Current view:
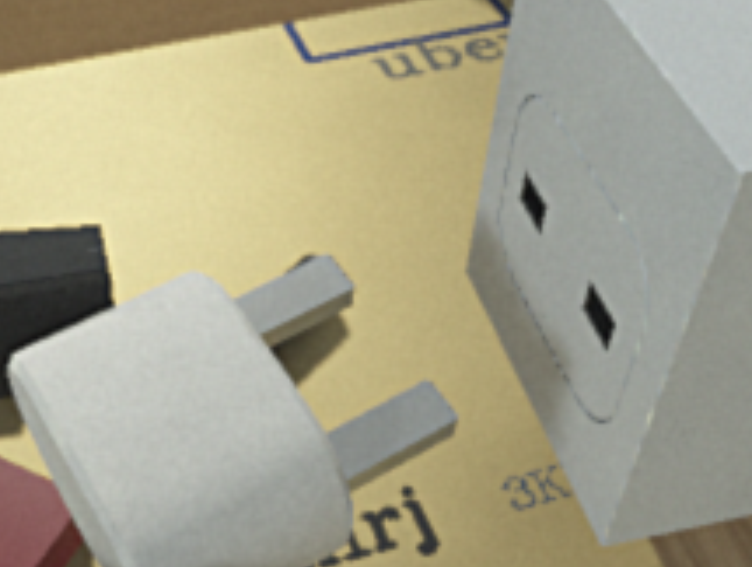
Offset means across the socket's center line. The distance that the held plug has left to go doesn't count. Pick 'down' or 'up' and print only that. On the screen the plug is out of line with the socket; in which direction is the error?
down
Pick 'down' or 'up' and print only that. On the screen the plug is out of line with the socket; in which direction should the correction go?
up
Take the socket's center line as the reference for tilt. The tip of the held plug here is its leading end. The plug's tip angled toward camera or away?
away
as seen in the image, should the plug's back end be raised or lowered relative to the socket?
it should be raised.
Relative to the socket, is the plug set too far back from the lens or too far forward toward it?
Too far forward toward the lens, 8.1 mm.
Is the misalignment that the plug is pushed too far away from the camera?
No
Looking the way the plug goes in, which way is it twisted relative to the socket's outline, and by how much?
Clockwise, 6.7°
